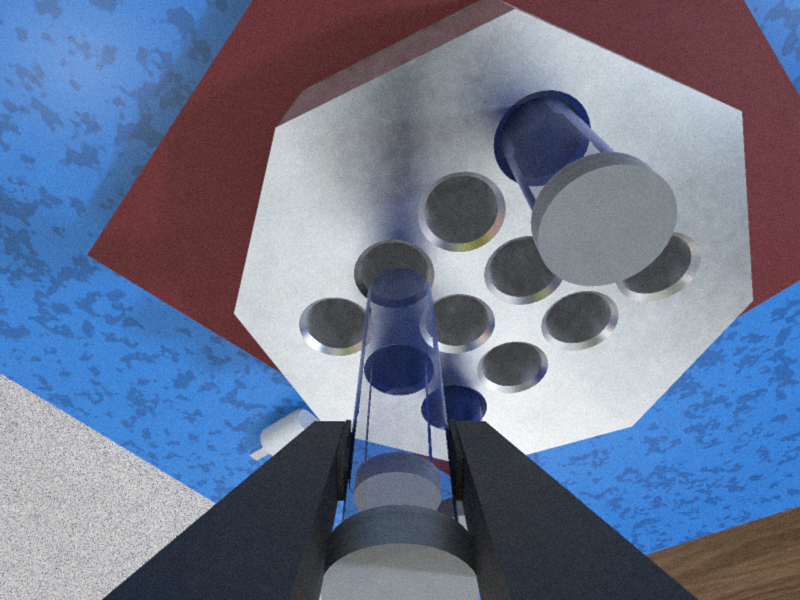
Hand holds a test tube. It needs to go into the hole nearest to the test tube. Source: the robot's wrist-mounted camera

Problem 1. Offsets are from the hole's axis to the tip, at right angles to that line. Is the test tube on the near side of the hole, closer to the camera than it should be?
No

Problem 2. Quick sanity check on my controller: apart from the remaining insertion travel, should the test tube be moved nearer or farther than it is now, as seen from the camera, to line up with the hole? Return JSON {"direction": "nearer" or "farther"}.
{"direction": "nearer"}

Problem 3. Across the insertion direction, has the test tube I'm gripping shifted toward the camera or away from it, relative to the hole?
It has shifted away from the camera.

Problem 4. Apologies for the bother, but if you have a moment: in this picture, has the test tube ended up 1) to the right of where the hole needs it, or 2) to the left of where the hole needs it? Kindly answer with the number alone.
1

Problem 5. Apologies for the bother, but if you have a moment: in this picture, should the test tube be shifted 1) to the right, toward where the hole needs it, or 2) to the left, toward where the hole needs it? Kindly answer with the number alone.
2

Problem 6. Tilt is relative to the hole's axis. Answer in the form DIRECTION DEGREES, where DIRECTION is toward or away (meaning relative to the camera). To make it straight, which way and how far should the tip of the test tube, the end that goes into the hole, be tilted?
toward 5

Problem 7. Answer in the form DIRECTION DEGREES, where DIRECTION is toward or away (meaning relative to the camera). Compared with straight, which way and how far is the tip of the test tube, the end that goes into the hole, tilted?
away 5

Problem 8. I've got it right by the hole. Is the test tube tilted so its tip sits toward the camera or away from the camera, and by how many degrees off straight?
Tip away from the camera, 5°
